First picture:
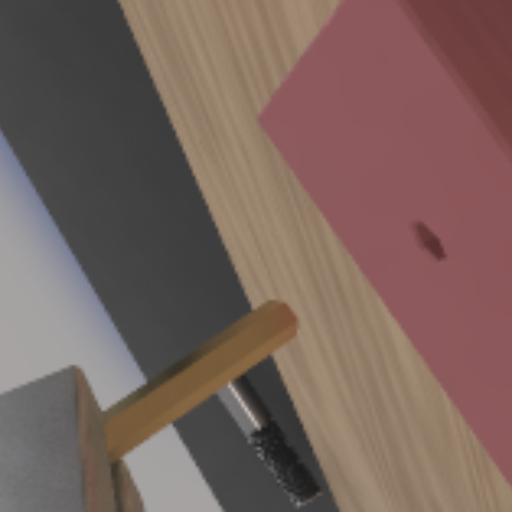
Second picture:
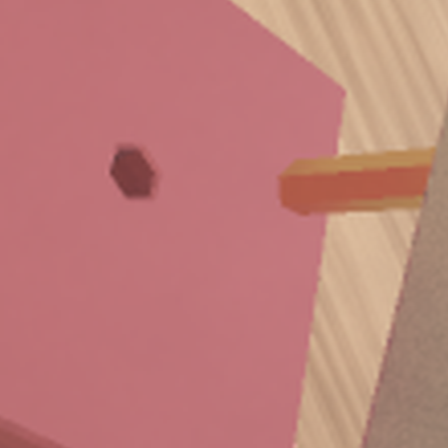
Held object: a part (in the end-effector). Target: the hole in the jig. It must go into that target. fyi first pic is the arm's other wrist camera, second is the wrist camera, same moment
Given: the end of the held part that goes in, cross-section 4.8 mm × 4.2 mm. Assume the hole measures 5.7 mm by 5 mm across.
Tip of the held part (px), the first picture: (285, 316)
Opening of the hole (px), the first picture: (428, 243)
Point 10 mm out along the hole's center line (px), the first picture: (355, 291)
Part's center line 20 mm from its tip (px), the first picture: (142, 413)
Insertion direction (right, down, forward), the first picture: [0.83, -0.55, -0.02]
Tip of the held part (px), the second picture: (295, 187)
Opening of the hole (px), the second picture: (135, 172)
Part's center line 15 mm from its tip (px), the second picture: (417, 178)
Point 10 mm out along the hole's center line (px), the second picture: (210, 136)
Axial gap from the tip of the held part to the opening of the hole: 20.1 mm
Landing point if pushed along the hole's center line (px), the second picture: (136, 258)
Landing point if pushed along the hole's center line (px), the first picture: (442, 213)
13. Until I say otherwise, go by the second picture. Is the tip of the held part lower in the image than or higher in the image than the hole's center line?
Lower
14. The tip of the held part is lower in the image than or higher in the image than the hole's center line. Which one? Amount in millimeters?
Lower, 7.5 mm
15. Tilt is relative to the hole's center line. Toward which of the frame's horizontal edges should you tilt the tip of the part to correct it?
Toward the bottom edge
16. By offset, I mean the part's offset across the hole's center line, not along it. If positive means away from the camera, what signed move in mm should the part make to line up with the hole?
+4.5 mm
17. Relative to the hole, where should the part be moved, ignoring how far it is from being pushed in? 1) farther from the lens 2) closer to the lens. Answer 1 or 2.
1
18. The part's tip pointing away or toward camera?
away
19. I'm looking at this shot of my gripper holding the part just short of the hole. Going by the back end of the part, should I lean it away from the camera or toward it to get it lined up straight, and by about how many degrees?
Away from the camera, 14°
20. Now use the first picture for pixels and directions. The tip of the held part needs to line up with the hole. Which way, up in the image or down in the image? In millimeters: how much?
Down, 1.9 mm
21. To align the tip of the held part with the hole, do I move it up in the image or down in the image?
Down
